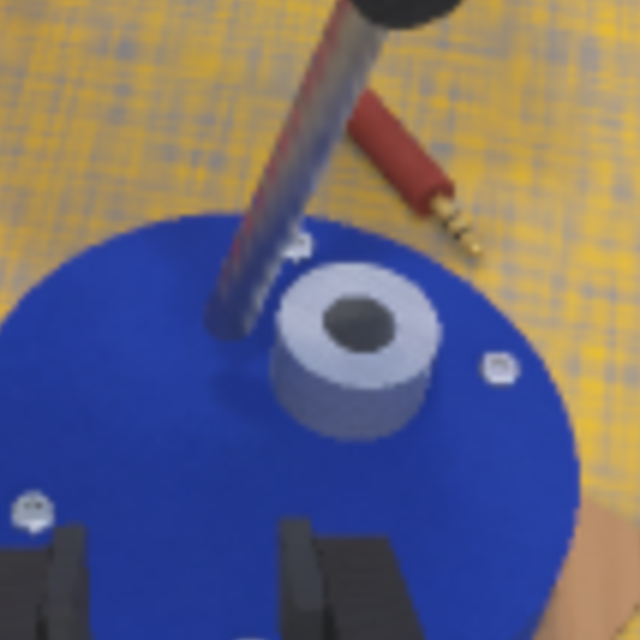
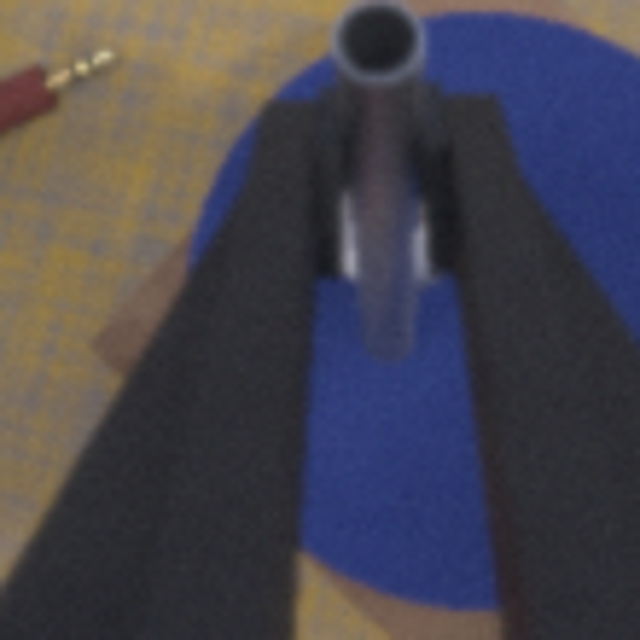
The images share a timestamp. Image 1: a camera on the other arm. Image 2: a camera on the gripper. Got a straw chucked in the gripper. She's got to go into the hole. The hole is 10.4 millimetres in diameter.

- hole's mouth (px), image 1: (359, 323)
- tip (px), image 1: (226, 320)
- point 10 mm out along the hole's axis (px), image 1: (369, 276)
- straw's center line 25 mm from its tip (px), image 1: (274, 214)
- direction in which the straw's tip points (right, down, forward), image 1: [-0.19, 0.47, 0.86]
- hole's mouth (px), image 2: (388, 205)
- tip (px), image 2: (388, 338)
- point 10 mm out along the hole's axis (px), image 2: (379, 194)
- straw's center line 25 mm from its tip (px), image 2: (386, 294)
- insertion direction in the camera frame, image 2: [0.17, 0.23, 0.96]
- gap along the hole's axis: 1.5 mm
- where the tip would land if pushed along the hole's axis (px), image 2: (389, 339)
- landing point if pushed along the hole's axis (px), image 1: (225, 327)
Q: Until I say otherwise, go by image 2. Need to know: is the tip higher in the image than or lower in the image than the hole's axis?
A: lower
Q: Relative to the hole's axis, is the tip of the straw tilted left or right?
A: left
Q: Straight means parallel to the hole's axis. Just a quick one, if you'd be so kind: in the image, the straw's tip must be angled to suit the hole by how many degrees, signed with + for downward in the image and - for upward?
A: -8°
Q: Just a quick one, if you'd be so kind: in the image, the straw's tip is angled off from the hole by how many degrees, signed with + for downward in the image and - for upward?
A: +8°
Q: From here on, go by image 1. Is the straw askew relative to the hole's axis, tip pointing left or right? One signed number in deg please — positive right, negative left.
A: -10
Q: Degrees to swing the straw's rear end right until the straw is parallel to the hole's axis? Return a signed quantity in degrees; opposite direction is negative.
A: -10
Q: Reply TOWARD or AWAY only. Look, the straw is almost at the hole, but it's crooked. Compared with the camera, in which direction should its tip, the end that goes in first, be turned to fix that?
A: TOWARD
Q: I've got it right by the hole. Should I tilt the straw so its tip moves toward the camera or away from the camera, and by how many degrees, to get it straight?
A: Tip toward the camera, 4°
